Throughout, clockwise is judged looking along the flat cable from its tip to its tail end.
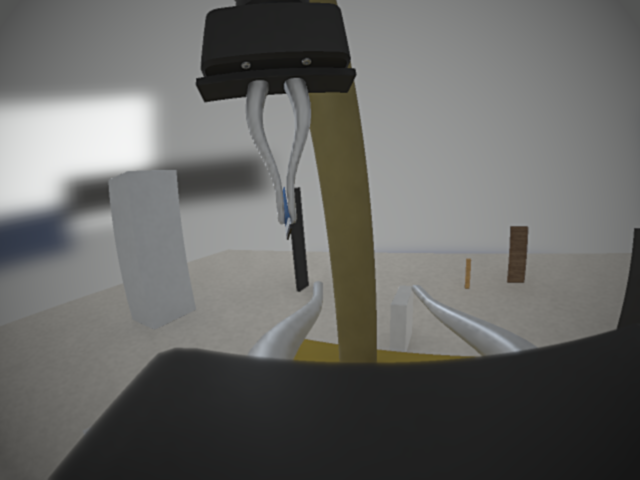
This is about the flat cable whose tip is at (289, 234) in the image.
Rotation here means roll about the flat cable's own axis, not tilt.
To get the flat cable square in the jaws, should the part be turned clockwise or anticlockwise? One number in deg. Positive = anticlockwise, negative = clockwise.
17
